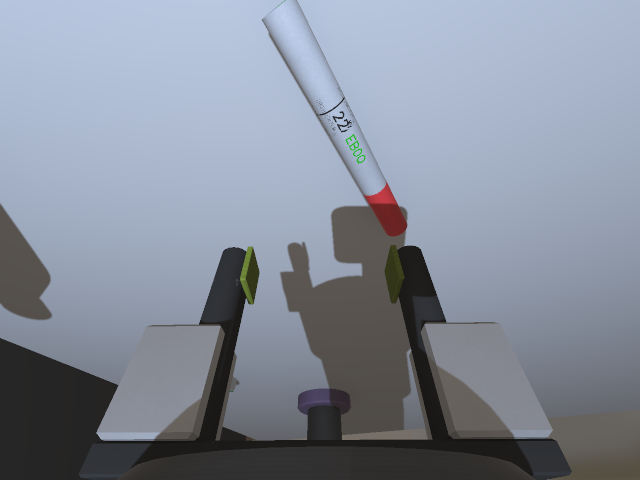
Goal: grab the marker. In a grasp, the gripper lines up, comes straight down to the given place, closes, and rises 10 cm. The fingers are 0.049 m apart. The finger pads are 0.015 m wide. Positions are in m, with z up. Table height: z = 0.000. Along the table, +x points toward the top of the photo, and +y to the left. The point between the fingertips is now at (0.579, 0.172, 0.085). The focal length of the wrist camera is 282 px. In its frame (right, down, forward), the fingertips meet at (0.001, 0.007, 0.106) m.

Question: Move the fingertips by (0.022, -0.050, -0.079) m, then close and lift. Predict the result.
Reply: A finger hits the marker on the way in.

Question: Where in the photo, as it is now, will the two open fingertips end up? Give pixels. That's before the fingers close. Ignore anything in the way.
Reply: (369, 116) and (463, 115)
